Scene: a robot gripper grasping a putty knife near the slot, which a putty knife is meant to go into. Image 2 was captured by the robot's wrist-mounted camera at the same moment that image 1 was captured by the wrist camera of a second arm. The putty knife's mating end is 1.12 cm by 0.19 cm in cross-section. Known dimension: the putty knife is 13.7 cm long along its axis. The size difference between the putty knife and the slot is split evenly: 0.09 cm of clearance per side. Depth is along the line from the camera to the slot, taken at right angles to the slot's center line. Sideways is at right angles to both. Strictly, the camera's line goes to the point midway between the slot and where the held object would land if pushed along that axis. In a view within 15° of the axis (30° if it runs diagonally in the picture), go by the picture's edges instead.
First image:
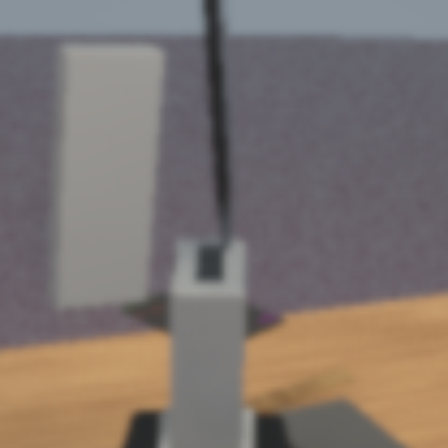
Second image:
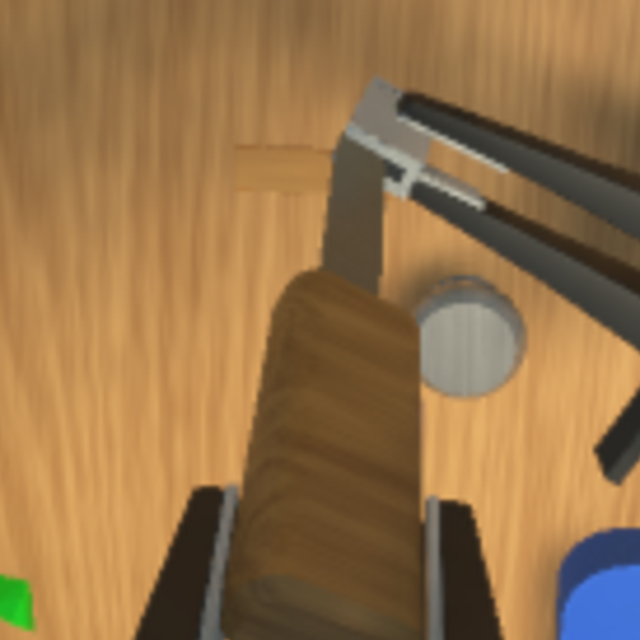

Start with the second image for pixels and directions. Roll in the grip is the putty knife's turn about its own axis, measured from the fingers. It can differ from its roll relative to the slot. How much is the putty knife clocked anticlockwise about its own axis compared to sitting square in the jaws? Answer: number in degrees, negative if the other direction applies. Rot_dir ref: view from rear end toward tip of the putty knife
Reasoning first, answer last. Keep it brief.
Across its tip, its midline runs from [340, 135] to [381, 157]
Square in the fingers, that would run from [337, 145] to [385, 147]
So it's rolled about 27° clockwise
So: -27

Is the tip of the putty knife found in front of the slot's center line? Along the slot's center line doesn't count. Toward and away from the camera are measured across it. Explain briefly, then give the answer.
The second image: tip at [361, 146], slot at [376, 162]
The first image: tip at [228, 231], slot at [210, 263]
Let g be the gap along the axis, d the offset away from the second image's camera, and s the offset to the right in the second image
s ≈ -4.3 mm
In the second image it looks -2.0 mm out along the axis: 0.31 g + 0.95 d + 0.03 s = -2.0
In the first image it looks 4.2 mm out along the axis: 0.93 g - 0.04 d - 0.36 s = 4.2
Solving: g = 2.7 mm, d = -2.9 mm
So: yes

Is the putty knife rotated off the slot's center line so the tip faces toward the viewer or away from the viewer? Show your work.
If it were straight, the putty knife would be seen about 18° from end-on
It's seen about 24° from end-on
Its rear end leans 24 - 18 = 6° away from the viewer, so its tip points toward the viewer
So: toward

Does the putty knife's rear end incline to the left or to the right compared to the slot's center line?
right

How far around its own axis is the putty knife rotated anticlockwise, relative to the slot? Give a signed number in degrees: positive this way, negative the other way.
-3
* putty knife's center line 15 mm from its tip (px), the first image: [222, 125]
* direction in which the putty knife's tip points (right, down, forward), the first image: [0.04, 0.87, 0.50]
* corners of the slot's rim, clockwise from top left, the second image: [354, 140], [407, 170], [398, 184], [346, 154]
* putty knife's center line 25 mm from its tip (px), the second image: [356, 199]
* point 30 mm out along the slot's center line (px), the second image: [358, 208]
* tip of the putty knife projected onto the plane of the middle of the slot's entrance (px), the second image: [362, 142]
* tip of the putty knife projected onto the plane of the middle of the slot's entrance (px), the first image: [228, 250]
